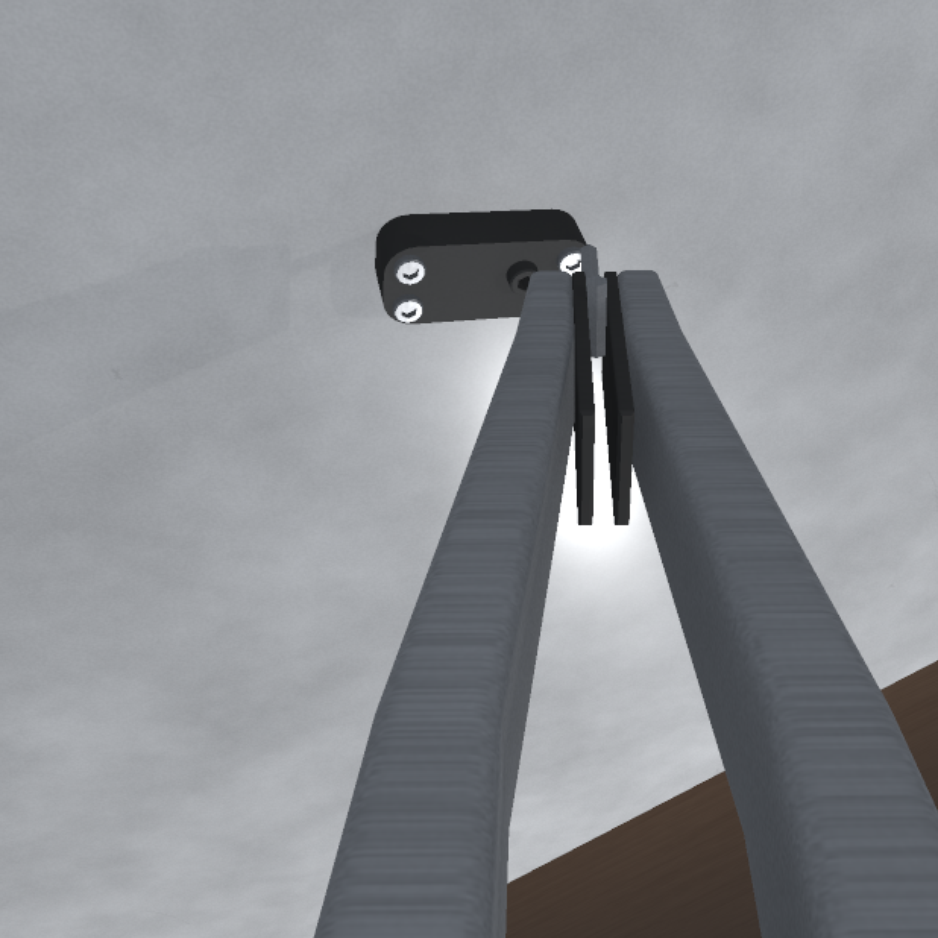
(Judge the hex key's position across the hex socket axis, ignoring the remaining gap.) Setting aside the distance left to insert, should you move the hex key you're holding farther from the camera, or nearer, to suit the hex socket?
Farther
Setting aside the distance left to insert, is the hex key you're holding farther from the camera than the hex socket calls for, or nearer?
Nearer
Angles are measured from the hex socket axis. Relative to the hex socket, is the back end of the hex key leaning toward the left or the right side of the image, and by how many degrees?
Toward the left side, 11 degrees
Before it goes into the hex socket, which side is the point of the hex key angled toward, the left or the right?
It's angled toward the right.
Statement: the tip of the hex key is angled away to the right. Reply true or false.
true
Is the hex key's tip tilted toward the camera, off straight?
No.
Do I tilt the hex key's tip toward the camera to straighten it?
Yes.
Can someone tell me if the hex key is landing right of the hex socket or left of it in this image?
It's landing right of it.
